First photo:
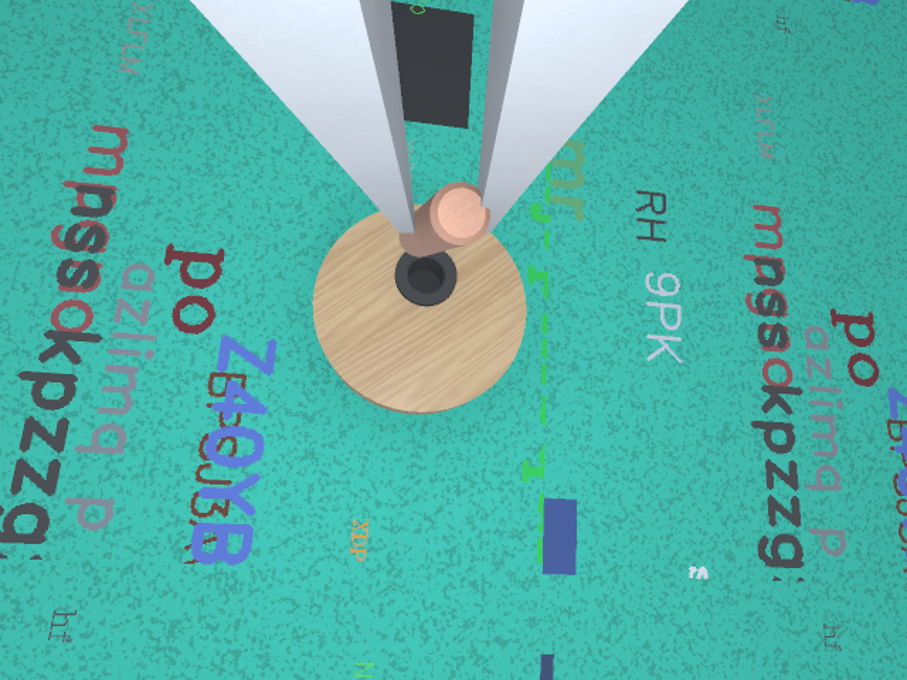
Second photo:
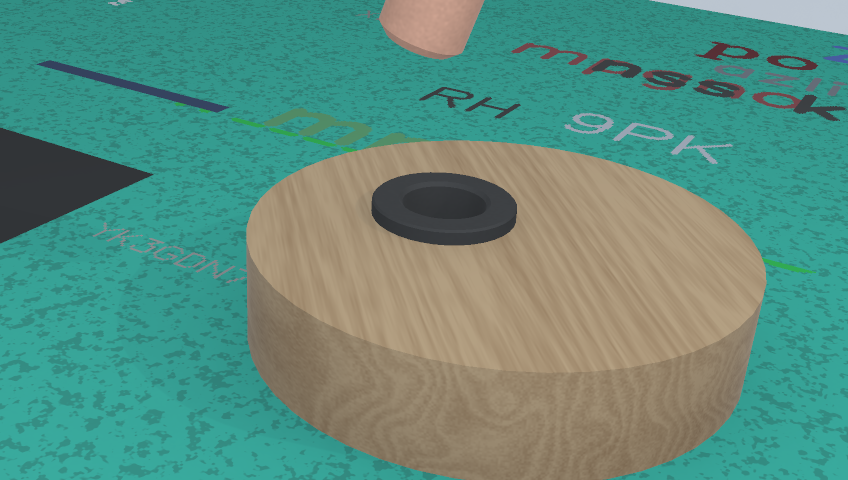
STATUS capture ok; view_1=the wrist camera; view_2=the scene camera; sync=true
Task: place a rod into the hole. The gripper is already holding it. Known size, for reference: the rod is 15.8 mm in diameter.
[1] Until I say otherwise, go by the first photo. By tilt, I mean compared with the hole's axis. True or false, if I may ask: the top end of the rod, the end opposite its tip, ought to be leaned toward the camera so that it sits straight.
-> False
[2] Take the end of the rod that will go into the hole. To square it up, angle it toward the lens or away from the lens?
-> Toward the lens
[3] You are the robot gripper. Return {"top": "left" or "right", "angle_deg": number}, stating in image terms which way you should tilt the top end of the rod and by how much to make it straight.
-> {"top": "left", "angle_deg": 8}
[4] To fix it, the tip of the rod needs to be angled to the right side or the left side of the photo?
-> It needs to be angled to the right side.
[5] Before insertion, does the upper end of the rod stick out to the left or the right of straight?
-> right
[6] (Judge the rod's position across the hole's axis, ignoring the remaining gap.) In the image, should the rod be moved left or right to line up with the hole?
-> Right
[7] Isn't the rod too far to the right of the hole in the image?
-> No
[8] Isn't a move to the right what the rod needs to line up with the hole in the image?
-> Yes
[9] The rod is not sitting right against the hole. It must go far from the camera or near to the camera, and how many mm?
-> Near to the camera, by 3.7 mm.
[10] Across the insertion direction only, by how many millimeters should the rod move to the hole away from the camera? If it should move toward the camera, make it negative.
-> -3.7 mm
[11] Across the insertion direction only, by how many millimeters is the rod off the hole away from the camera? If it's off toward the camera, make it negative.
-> +3.7 mm
